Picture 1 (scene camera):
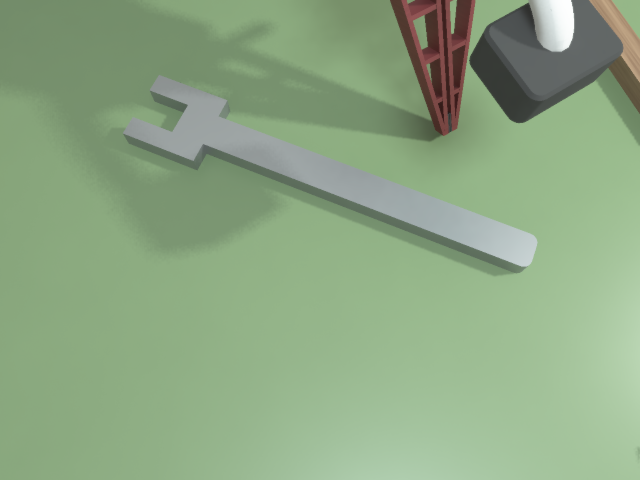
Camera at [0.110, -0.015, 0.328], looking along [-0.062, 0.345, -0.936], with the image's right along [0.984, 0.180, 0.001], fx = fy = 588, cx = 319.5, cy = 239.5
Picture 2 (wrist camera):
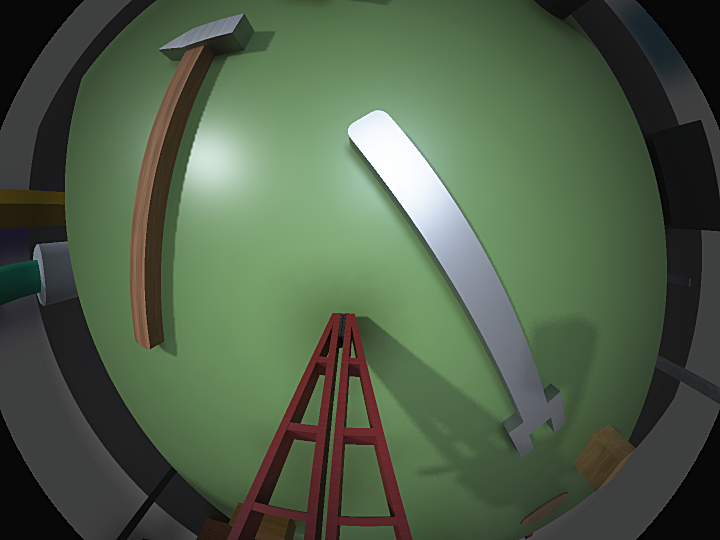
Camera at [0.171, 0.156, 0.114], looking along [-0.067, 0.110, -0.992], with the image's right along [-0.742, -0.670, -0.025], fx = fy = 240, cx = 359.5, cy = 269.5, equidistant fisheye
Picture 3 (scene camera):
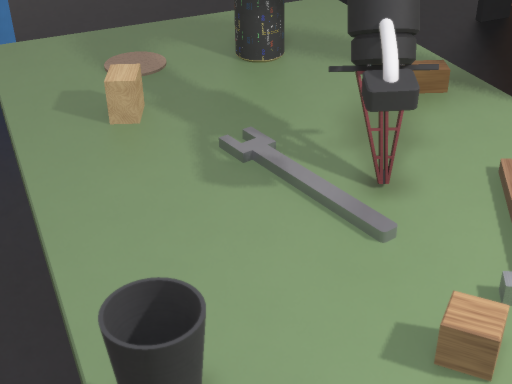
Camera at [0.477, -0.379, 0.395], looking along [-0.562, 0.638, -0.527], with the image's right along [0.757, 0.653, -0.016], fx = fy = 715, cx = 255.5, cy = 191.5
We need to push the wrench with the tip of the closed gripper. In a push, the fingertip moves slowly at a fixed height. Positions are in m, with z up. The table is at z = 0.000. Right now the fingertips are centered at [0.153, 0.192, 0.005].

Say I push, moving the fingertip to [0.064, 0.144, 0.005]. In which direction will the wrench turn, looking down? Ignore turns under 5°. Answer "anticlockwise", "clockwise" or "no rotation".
no rotation
